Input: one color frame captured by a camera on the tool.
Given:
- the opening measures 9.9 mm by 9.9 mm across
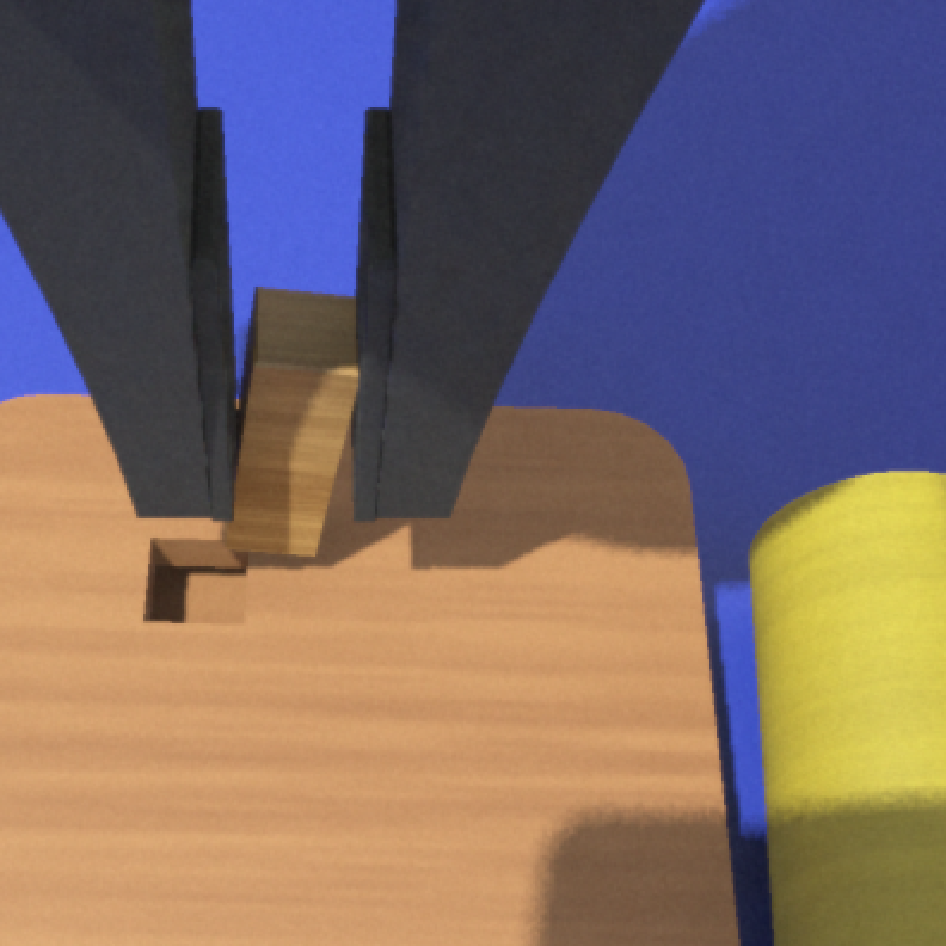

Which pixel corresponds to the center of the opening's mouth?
(197, 580)
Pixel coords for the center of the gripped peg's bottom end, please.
(270, 517)
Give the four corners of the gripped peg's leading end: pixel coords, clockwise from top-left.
(227, 478), (313, 485), (314, 557), (225, 551)
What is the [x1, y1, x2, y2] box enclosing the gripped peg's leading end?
[225, 478, 314, 557]
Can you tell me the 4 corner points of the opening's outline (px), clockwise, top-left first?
(151, 537), (249, 540), (244, 625), (143, 622)
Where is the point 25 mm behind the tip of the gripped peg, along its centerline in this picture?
(306, 332)
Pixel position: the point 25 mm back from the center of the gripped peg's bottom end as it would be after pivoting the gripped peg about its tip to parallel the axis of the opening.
(265, 335)
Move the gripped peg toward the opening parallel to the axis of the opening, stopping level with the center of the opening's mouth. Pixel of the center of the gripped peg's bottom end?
(271, 542)
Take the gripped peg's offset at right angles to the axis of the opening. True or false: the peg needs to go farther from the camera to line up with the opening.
False
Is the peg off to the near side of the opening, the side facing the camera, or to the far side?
far
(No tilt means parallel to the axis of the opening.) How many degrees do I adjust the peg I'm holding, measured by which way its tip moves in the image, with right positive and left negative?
8°
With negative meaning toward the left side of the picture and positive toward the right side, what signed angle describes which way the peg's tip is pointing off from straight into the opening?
-8°
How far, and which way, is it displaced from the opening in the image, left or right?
8 mm right
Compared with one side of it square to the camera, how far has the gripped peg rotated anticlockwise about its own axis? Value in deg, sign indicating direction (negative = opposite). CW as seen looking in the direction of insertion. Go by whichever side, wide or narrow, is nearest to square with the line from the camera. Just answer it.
9
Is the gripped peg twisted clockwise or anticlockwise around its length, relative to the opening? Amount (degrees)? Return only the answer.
anticlockwise, 2°
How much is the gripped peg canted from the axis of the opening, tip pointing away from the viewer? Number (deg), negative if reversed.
0
